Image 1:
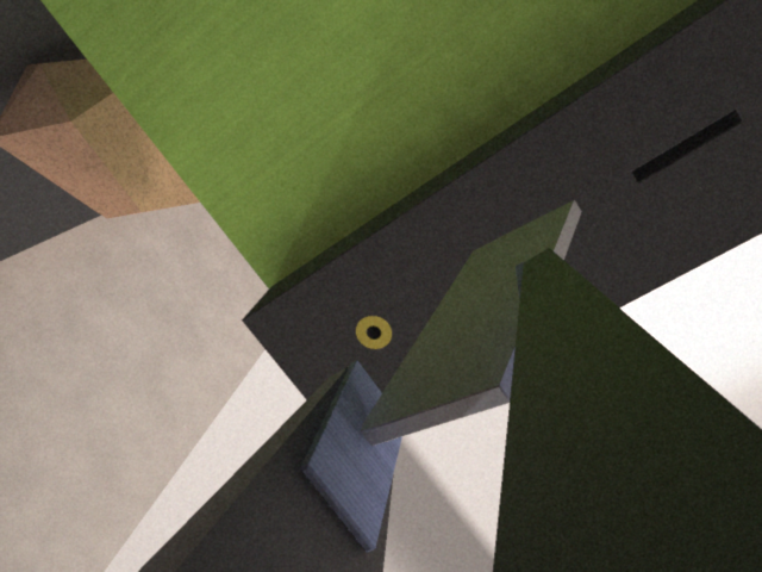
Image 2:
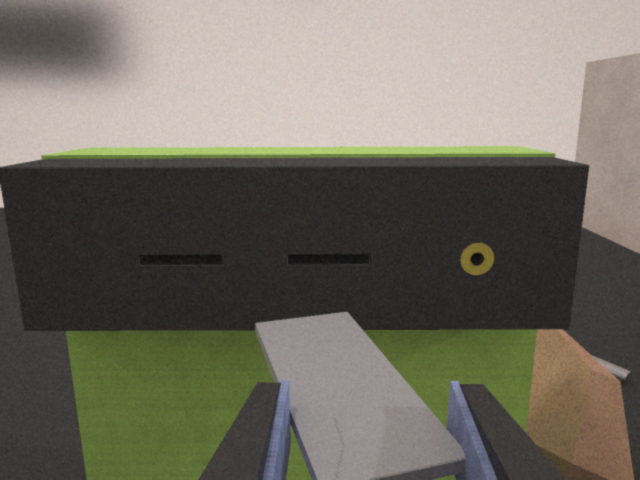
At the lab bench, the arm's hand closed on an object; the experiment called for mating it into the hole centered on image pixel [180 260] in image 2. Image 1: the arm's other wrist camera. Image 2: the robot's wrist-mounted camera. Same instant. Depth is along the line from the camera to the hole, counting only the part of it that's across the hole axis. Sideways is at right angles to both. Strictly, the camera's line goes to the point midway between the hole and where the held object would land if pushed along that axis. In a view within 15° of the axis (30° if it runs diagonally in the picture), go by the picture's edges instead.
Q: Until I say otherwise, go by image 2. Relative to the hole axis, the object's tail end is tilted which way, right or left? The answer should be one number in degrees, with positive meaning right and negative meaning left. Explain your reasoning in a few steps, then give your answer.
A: Tip at (302, 321)
50 mm back along its center line: (373, 438)
If it were straight, that would be at (288, 441)
The difference has a component of 76.5 px right
At about 5.73 px/mm, that's 76.5 / 5.73 = 13.4 mm
Its tail end leans asin(13.4 / 50) = 16° that way, so its tip points left
=> +16
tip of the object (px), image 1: (524, 231)
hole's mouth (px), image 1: (685, 147)
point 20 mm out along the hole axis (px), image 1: (715, 163)
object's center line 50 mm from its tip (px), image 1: (451, 372)
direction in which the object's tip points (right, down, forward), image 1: [0.39, -0.48, 0.79]
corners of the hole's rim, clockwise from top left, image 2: (139, 255), (221, 255), (221, 264), (140, 265)
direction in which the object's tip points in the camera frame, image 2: [-0.29, -0.26, 0.92]
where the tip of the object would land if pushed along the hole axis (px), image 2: (306, 289)
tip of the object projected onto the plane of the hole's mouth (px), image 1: (519, 202)
